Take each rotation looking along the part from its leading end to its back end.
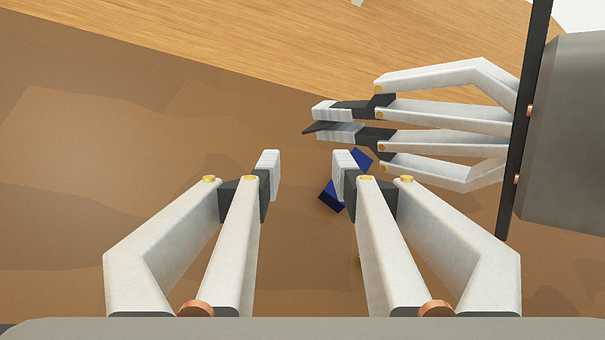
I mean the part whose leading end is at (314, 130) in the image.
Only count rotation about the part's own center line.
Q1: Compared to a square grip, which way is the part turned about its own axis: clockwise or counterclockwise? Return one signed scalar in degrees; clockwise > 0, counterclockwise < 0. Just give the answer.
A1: -16
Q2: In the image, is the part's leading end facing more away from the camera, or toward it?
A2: Toward
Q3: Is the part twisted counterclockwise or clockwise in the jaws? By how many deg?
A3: Counterclockwise, 16°
